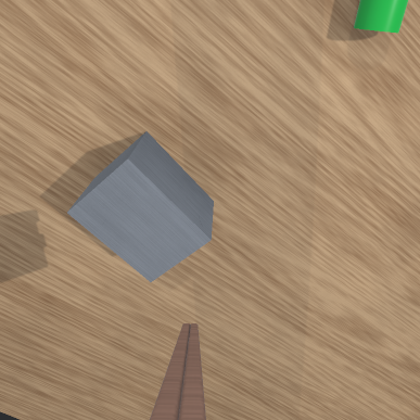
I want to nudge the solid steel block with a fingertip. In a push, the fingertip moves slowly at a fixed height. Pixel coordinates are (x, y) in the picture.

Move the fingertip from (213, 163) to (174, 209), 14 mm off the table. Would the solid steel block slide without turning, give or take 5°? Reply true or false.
false
